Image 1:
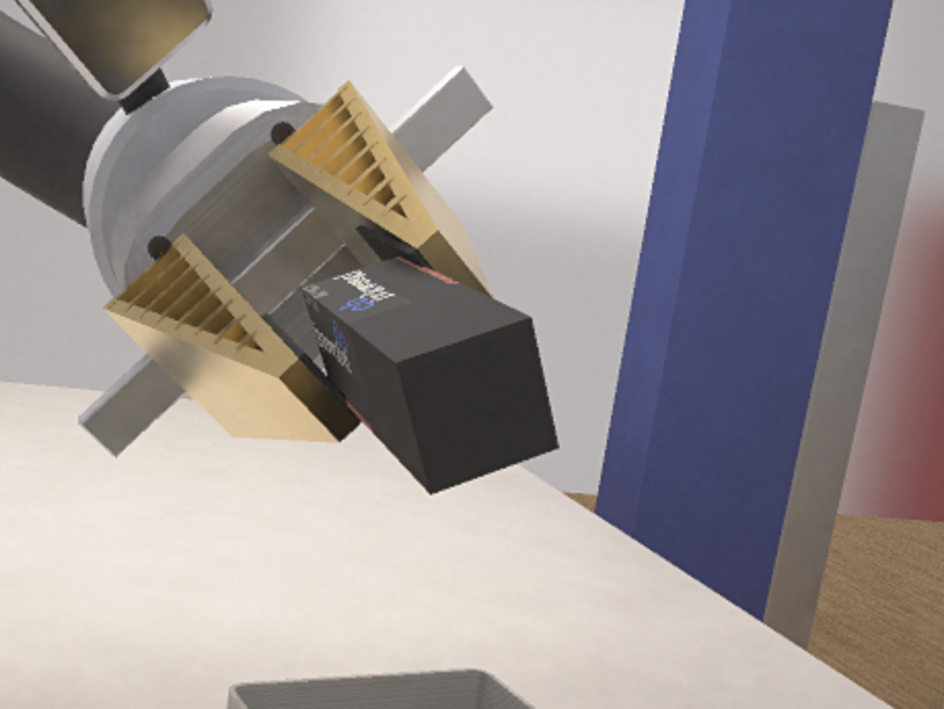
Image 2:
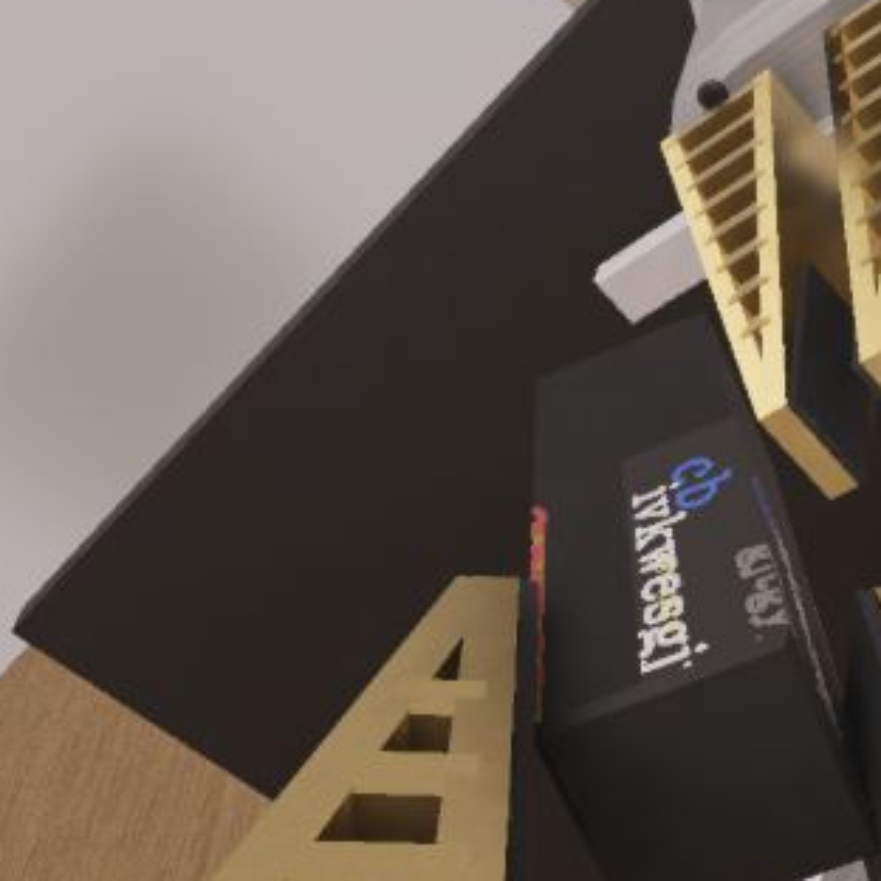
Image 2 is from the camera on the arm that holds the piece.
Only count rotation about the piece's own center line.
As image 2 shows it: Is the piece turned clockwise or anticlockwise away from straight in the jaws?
Anticlockwise
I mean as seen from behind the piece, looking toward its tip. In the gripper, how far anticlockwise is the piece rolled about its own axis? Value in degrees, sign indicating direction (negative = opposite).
+25
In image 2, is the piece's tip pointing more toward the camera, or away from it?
Away
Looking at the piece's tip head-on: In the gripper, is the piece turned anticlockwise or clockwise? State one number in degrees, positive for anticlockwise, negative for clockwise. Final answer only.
-25
